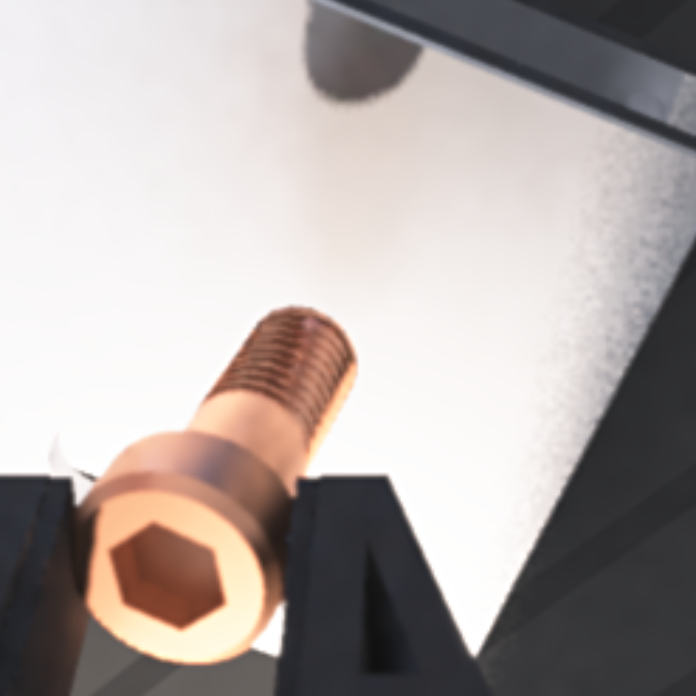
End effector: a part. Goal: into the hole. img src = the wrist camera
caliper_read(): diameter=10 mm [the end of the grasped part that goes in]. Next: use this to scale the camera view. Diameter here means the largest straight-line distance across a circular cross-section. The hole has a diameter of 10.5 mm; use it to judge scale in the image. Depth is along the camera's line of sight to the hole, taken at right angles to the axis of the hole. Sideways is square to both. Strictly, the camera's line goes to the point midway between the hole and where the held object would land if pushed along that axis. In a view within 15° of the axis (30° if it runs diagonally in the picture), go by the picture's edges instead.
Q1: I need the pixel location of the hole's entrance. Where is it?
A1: [102, 465]

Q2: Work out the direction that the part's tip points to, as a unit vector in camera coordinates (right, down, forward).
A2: [0.22, -0.53, 0.82]

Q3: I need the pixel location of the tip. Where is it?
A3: [303, 357]

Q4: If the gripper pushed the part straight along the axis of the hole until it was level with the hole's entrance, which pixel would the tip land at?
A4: [319, 302]

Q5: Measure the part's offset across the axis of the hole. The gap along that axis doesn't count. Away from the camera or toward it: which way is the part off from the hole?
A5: toward

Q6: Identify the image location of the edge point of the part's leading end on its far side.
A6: [286, 402]

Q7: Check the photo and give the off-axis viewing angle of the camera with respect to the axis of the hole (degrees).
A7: 35

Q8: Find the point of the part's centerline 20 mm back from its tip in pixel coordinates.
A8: [231, 473]

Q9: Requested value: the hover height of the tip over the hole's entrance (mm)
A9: 10

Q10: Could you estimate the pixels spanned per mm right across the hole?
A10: 10.7

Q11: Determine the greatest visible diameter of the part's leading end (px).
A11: 115

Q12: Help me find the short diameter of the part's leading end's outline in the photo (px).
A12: 98

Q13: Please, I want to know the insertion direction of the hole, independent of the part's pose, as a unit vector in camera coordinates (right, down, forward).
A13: [0.08, -0.57, 0.82]
